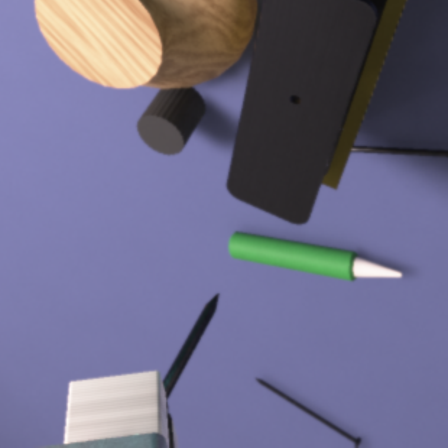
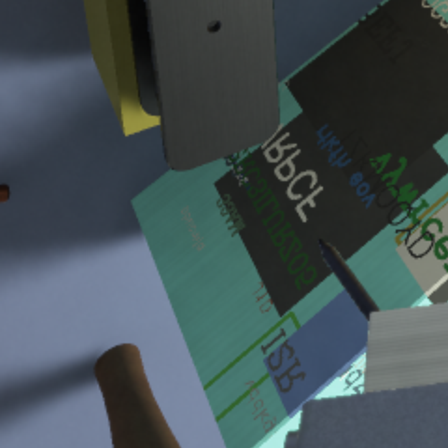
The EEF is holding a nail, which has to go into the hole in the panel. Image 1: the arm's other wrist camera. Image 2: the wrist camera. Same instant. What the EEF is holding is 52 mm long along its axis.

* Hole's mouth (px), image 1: (295, 99)
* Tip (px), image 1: (218, 293)
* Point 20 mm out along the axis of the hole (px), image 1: (265, 160)
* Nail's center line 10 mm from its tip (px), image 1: (192, 341)
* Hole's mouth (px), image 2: (214, 26)
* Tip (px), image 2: (318, 238)
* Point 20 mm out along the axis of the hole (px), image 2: (253, 90)
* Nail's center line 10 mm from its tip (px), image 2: (354, 288)
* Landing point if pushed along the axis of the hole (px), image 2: (198, 33)
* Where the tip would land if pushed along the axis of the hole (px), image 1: (307, 102)

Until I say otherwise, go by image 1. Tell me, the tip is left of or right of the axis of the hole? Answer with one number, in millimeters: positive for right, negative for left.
2.8

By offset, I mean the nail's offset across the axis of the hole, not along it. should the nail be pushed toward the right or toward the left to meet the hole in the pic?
toward the left

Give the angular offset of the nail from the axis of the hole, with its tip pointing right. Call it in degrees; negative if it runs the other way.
3

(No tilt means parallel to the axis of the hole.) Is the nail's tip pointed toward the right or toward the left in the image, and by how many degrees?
Toward the right, 3°

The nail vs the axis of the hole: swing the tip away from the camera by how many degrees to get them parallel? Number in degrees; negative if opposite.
3

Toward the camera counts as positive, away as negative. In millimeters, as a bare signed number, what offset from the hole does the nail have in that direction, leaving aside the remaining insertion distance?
0.9

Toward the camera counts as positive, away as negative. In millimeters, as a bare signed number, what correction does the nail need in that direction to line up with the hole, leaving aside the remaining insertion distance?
-0.9
